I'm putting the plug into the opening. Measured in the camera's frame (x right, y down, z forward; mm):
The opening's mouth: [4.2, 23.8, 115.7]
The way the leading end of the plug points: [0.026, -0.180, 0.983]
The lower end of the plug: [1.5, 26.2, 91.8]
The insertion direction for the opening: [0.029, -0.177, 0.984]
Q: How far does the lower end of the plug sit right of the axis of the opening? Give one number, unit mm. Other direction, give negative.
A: -2
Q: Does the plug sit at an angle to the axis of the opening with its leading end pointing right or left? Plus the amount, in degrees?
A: Left, 0.2°
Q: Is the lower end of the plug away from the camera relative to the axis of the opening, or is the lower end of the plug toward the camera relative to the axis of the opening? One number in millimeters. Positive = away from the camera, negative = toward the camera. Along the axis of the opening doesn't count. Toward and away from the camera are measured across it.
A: -2
